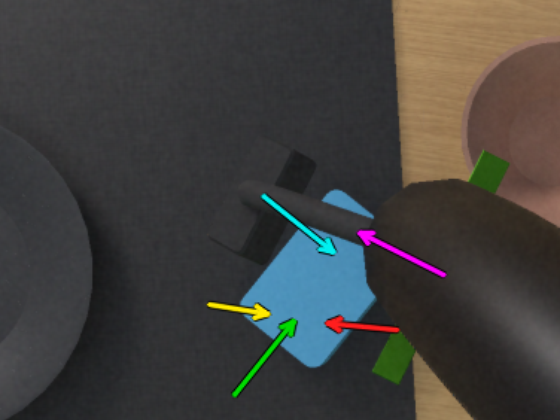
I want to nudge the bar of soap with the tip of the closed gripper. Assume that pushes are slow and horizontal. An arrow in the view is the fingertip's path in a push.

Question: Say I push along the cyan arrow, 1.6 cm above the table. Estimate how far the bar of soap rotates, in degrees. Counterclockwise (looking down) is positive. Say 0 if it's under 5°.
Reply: -16
